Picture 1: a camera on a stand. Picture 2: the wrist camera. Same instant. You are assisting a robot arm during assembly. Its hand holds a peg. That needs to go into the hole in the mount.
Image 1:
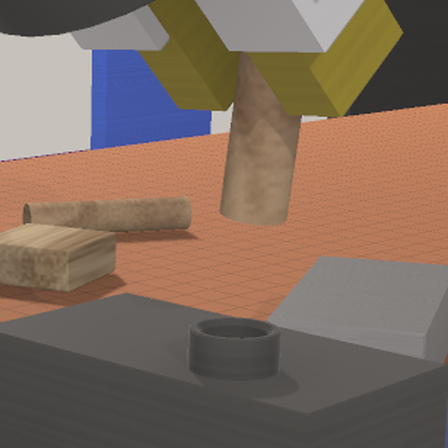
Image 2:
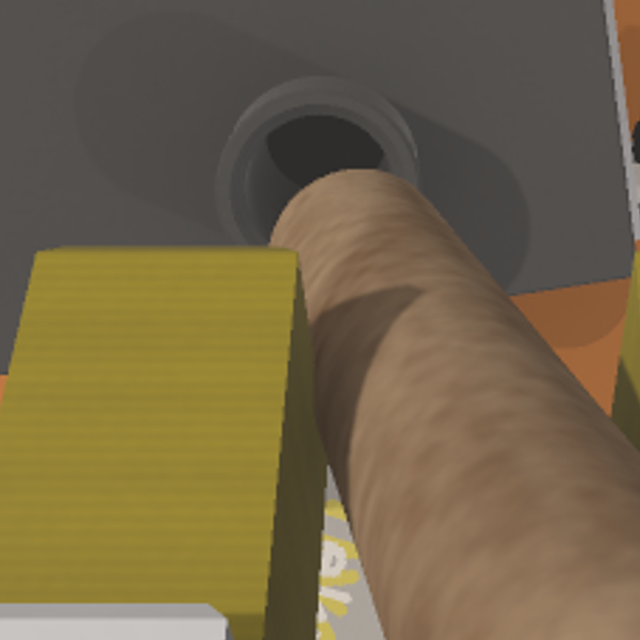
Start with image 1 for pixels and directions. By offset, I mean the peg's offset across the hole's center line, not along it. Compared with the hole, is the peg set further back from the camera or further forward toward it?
Further forward
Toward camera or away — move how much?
2.5 mm away from the camera.
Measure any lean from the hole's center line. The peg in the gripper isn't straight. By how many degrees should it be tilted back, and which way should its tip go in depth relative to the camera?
7°, tip toward the camera
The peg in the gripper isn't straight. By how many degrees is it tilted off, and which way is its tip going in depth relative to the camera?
7°, tip away from the camera
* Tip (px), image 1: (252, 214)
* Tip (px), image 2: (357, 256)
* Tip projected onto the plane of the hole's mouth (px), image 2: (359, 187)
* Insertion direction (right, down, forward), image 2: [-0.07, -0.12, 0.99]
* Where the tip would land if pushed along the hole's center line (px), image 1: (248, 331)
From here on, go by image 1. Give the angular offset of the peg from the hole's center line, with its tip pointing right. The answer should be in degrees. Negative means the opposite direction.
-6
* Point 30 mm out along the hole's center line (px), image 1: (239, 184)
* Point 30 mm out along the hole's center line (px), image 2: (305, 281)
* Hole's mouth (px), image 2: (318, 191)
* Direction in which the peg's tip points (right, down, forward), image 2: [-0.22, -0.13, 0.97]
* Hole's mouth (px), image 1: (234, 328)
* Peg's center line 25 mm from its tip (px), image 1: (269, 93)
